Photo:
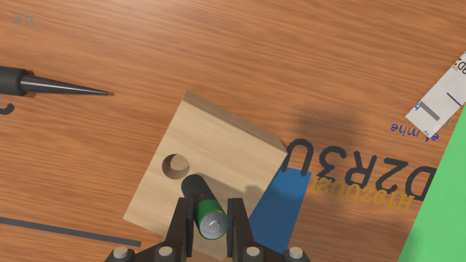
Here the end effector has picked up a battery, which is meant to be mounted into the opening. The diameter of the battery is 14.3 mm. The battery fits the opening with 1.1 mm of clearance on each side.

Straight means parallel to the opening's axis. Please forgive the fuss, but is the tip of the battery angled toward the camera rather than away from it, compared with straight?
No

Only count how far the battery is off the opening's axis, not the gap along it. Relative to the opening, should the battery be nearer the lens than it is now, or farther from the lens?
Nearer

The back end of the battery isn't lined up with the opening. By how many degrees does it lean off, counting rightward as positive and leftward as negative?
+13°

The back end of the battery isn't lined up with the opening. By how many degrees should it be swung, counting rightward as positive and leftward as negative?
-13°

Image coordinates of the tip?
(193, 185)

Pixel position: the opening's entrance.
(175, 166)

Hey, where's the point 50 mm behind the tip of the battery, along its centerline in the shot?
(214, 225)

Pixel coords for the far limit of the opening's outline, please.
(173, 179)

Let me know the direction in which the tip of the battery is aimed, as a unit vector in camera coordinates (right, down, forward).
[-0.29, -0.21, 0.93]

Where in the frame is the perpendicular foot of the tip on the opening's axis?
(174, 172)
